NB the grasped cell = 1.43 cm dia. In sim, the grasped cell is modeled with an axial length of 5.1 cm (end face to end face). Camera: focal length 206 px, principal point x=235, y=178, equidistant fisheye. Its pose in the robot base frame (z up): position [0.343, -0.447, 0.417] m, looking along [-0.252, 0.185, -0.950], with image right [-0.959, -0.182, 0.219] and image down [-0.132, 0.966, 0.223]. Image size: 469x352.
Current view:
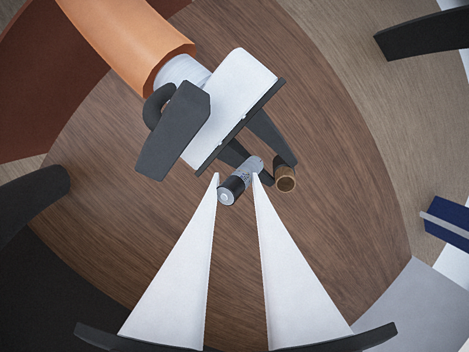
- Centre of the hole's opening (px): x=285, y=184
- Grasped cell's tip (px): x=255, y=163
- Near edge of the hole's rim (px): x=285, y=176
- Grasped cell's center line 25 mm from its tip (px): x=242, y=177
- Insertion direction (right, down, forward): [0.13, -0.52, 0.85]
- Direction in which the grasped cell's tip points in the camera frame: [0.45, -0.46, 0.77]
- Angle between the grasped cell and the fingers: 27 degrees
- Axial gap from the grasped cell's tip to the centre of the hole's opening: 13.6 mm
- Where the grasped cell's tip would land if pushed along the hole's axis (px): x=256, y=156
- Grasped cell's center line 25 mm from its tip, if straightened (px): x=253, y=180
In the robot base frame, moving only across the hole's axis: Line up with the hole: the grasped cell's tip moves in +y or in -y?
+y
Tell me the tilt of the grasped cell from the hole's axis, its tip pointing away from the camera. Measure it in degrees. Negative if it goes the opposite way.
3
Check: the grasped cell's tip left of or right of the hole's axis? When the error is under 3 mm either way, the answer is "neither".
Left
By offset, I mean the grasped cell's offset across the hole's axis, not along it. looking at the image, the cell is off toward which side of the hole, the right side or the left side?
the left side
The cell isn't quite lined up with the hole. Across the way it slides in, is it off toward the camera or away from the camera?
toward
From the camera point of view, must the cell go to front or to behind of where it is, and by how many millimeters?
To behind, 29.4 mm
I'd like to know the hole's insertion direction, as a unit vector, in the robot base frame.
[-0.27, -0.37, -0.89]
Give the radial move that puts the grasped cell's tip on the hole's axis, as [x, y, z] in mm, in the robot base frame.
[-33.1, 20.1, 1.7]
